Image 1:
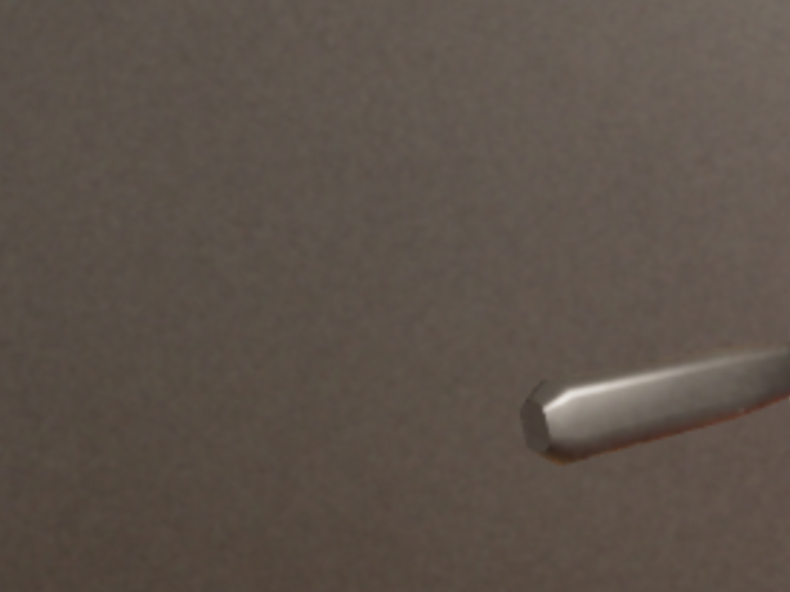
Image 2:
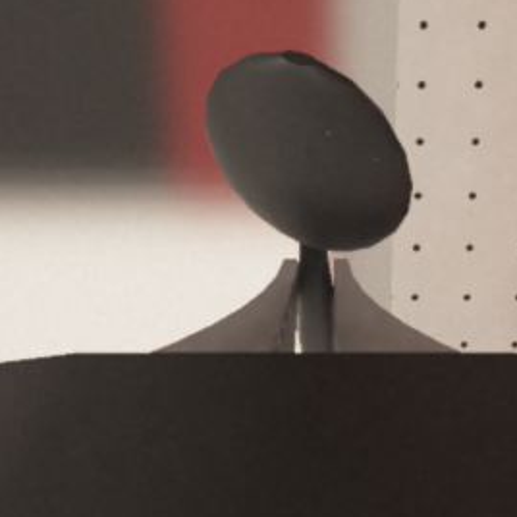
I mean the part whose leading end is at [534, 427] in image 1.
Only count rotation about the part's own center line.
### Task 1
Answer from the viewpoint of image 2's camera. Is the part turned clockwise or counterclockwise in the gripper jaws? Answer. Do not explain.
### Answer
Clockwise

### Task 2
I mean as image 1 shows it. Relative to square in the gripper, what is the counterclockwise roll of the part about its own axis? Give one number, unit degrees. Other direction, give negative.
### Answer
19.5

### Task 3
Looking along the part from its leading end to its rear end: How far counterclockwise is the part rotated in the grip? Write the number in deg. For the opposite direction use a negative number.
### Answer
19.5

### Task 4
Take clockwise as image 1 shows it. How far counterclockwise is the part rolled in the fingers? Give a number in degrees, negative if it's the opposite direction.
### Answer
19.5
